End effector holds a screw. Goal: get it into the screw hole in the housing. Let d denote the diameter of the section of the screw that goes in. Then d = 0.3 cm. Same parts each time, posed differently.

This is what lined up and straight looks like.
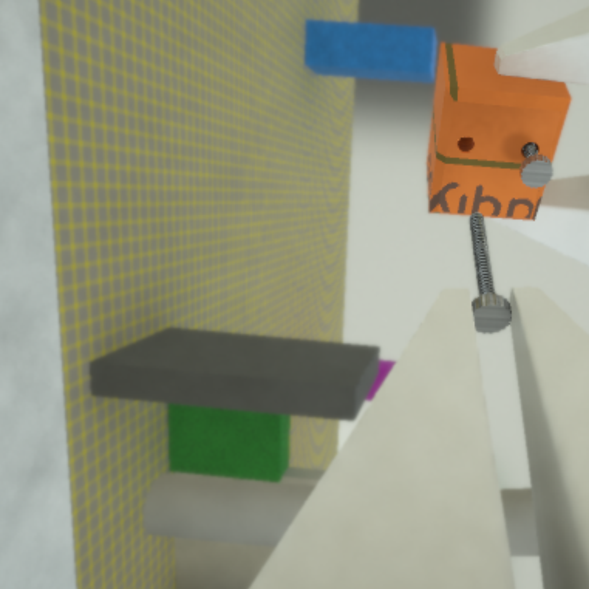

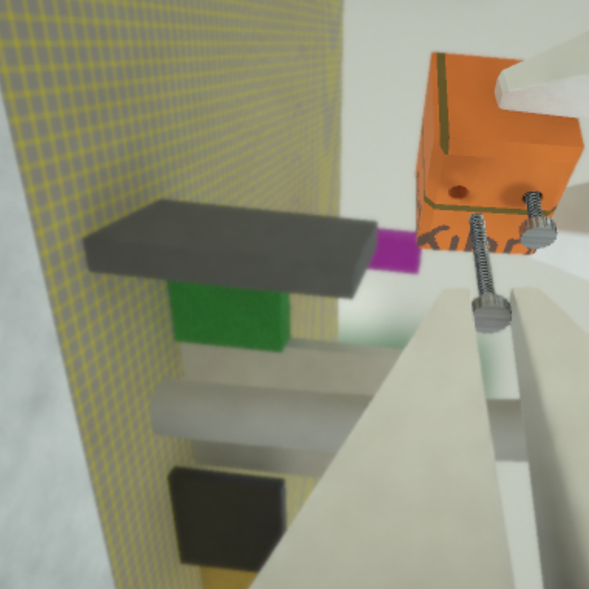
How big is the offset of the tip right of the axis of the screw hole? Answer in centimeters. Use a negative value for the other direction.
0.32
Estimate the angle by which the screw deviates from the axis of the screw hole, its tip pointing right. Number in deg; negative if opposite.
-2
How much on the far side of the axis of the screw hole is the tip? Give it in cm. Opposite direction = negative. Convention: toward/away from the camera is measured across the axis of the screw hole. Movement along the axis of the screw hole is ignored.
0.21
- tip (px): [476, 218]
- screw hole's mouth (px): [458, 193]
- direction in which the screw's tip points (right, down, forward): [-0.03, -0.73, 0.68]

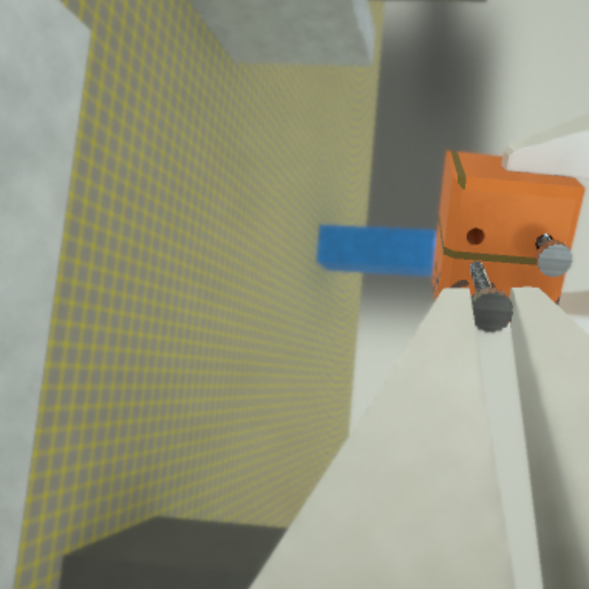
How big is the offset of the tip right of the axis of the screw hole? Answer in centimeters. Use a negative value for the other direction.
-0.15
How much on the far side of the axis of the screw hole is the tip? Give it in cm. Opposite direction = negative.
0.38
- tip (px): [476, 267]
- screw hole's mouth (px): [475, 237]
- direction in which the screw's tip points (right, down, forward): [-0.01, -0.36, 0.93]

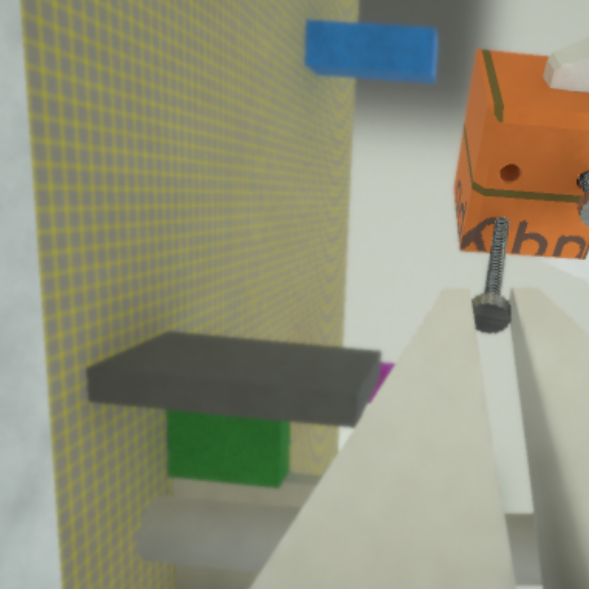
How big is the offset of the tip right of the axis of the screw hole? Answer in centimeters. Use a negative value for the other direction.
-0.33
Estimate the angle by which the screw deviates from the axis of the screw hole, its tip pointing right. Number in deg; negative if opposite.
11
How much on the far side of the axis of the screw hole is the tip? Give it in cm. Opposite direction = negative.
0.88
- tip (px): [502, 222]
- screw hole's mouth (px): [510, 174]
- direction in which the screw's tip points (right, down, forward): [0.17, -0.70, 0.69]

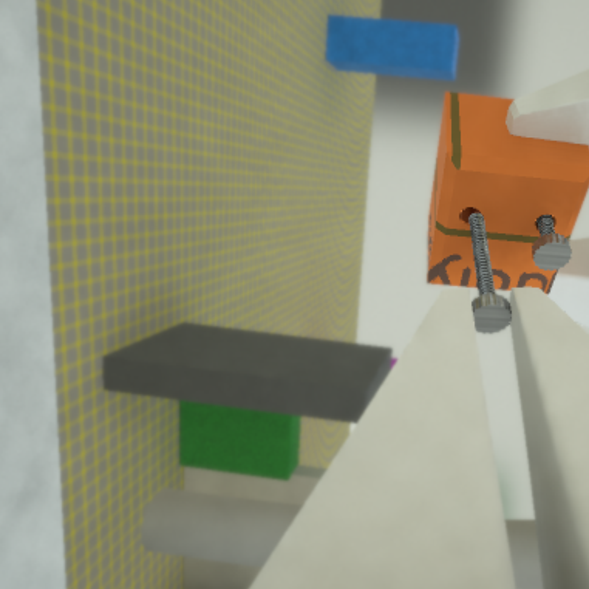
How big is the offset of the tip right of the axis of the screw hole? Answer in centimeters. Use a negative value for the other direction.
0.12
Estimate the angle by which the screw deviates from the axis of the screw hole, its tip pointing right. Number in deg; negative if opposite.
-2
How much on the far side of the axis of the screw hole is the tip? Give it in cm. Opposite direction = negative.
0.05
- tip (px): [476, 218]
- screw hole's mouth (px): [470, 215]
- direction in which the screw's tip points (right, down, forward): [-0.03, -0.73, 0.68]

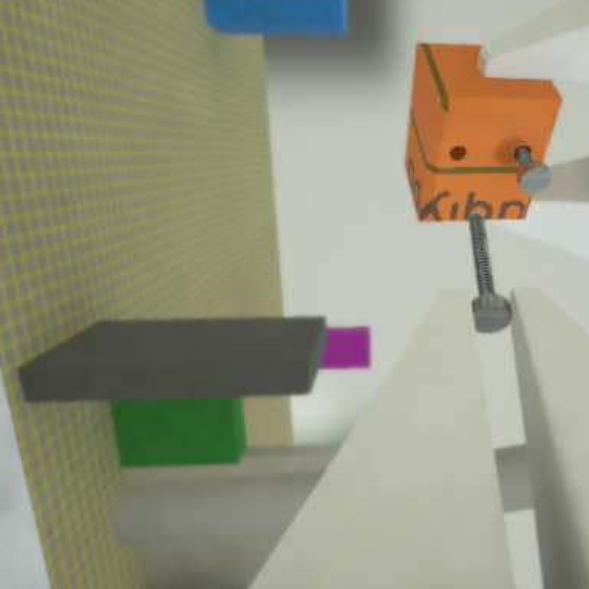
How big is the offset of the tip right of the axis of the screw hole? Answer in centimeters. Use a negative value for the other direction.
-0.08
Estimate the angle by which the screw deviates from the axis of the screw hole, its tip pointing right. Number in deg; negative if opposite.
7
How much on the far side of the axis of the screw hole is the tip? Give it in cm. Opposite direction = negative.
-0.08
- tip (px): [476, 218]
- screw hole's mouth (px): [457, 153]
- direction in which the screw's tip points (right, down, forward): [-0.03, -0.73, 0.68]

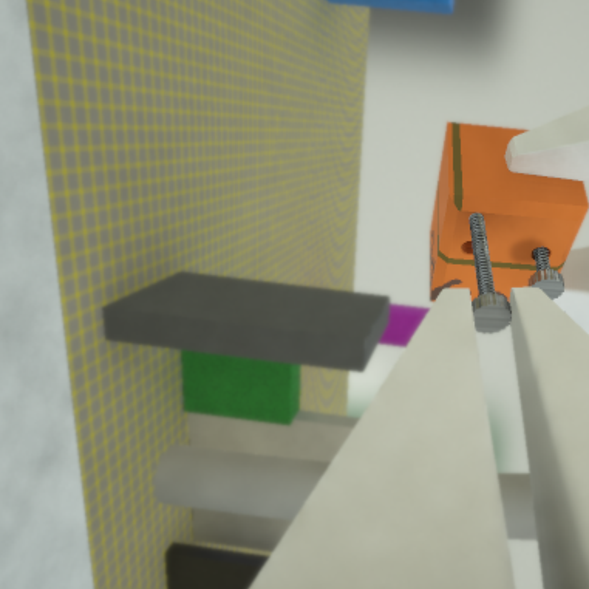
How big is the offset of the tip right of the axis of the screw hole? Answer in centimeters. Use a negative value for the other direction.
0.15
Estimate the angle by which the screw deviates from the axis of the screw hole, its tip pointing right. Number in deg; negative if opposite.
-3
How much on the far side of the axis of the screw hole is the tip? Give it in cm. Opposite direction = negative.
-0.89
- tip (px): [476, 218]
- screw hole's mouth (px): [470, 248]
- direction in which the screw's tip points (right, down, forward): [-0.03, -0.73, 0.68]

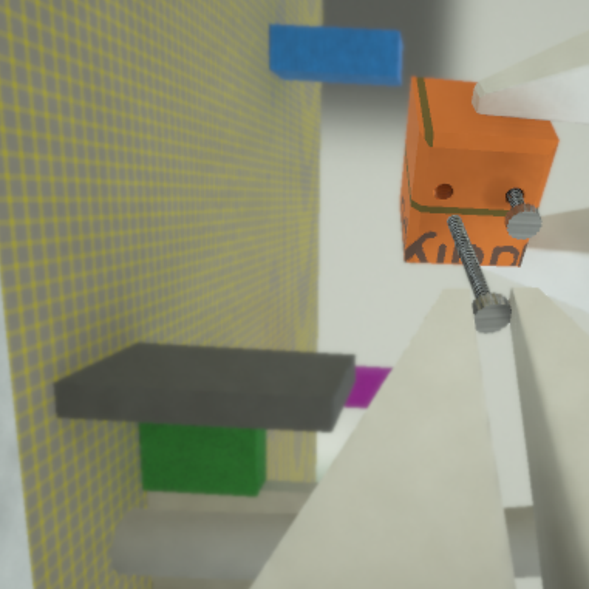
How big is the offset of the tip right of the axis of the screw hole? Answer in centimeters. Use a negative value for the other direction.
0.10
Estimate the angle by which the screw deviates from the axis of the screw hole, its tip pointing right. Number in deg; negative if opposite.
-7
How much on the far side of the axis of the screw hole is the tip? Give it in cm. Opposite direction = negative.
0.07
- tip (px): [453, 220]
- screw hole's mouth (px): [443, 192]
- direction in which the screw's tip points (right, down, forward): [-0.20, -0.71, 0.67]
